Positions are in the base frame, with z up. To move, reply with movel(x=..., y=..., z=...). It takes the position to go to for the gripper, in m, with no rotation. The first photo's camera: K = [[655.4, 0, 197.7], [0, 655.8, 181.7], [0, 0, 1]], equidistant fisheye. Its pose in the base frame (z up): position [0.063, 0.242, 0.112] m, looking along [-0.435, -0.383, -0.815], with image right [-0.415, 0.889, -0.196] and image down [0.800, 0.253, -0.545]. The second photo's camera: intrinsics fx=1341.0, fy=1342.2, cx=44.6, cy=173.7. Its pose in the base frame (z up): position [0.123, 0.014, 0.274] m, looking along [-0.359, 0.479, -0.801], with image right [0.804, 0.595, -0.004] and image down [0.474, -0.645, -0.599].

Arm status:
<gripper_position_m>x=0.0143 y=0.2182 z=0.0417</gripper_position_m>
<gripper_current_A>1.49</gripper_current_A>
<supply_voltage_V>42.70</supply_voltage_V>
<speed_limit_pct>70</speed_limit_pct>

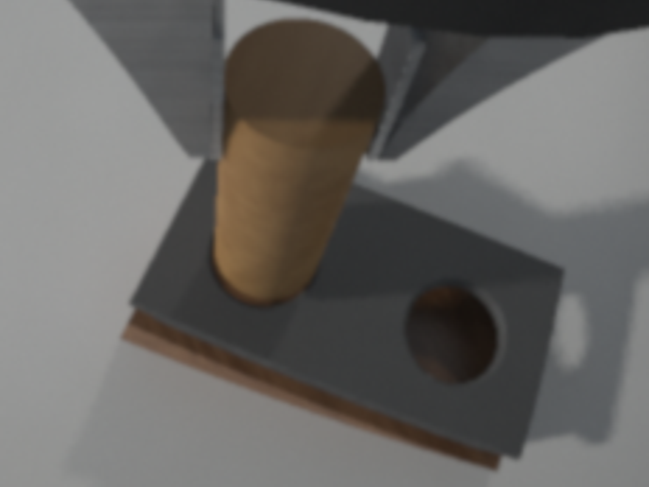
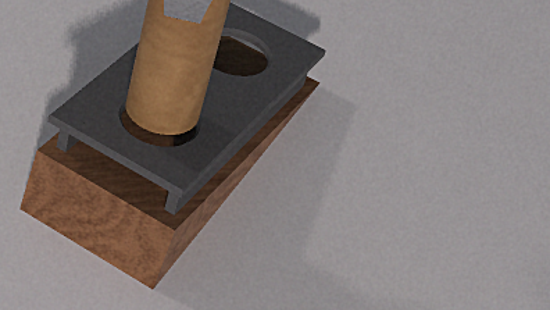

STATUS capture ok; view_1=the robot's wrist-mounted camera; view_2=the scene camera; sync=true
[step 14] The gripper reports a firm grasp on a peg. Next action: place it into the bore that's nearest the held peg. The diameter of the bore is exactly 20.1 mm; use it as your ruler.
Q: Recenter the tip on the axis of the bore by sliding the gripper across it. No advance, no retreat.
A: movel(x=0.0143, y=0.2180, z=0.0417)

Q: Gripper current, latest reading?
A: 1.49 A
